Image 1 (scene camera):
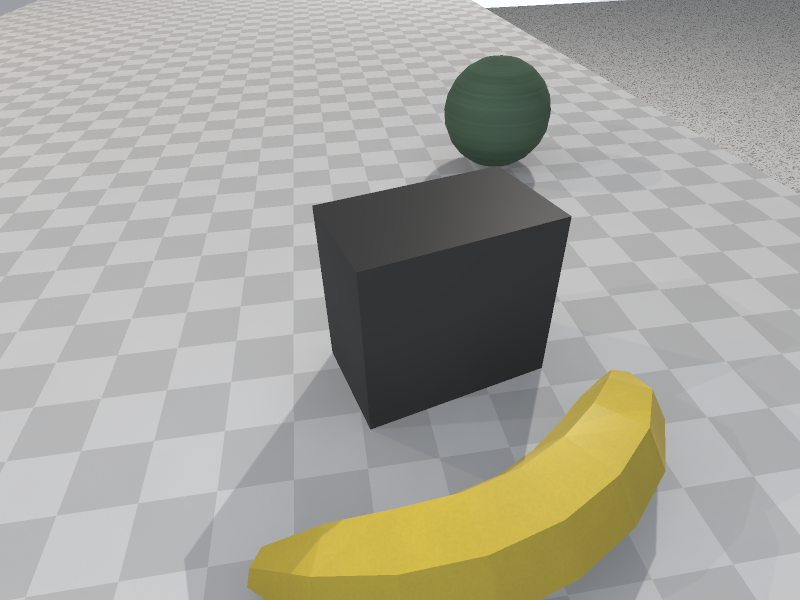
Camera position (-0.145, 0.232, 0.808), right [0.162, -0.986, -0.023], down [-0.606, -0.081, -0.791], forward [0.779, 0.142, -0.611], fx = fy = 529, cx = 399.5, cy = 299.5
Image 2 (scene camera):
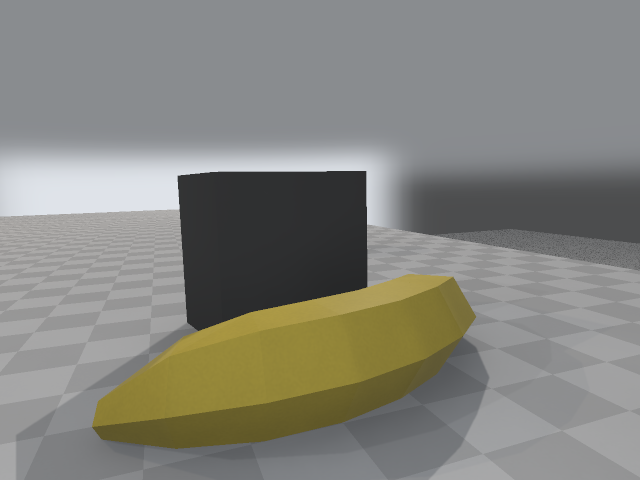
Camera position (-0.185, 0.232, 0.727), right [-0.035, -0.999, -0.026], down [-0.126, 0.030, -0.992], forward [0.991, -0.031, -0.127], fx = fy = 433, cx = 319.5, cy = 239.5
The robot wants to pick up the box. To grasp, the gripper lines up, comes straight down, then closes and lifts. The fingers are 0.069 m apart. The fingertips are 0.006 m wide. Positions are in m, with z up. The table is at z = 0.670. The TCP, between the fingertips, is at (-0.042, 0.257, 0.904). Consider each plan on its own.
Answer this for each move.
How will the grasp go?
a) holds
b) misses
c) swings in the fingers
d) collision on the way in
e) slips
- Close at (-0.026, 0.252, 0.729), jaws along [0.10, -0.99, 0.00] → e
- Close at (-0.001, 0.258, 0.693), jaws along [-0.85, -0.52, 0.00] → a
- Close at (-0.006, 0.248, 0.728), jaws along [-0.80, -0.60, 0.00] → a
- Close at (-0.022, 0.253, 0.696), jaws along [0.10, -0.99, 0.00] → e
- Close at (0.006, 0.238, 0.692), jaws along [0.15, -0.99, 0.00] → d
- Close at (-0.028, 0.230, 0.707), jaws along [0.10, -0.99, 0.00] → d
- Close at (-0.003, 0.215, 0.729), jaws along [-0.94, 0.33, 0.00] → e
